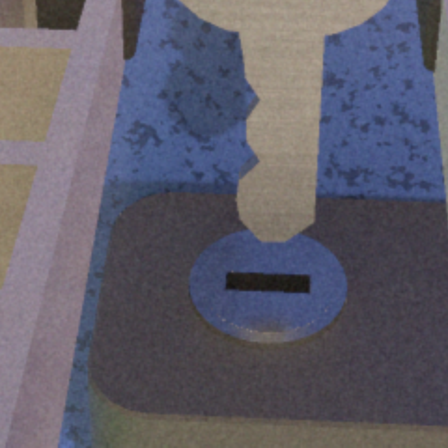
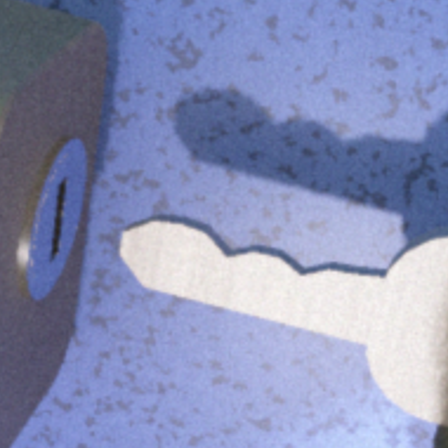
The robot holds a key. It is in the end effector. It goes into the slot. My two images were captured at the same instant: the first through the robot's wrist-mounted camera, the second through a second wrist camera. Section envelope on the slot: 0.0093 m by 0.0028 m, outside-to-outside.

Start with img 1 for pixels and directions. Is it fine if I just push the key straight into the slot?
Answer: Yes. It's lined up and straight, so slide it straight in.
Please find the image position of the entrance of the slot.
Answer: (268, 282)
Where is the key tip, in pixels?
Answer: (272, 234)
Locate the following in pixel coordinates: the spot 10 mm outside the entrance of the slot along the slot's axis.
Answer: (270, 213)
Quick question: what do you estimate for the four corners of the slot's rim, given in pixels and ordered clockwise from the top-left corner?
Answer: (226, 271), (310, 275), (310, 294), (225, 290)
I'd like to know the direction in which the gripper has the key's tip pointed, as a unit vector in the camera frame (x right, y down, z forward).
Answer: [-0.02, 0.87, 0.50]
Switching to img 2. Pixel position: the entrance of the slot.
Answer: (58, 219)
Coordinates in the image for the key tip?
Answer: (124, 239)
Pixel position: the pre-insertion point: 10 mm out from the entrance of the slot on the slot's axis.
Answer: (152, 244)
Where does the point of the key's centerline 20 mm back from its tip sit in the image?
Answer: (309, 288)
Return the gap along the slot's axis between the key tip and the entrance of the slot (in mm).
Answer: 7.0
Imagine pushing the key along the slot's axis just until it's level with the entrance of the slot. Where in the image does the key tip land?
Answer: (57, 222)
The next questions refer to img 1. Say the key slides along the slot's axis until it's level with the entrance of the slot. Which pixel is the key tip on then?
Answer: (270, 282)
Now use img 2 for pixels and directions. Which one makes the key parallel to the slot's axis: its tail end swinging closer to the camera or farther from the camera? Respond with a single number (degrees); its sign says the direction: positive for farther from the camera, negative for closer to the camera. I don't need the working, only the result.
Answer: 0
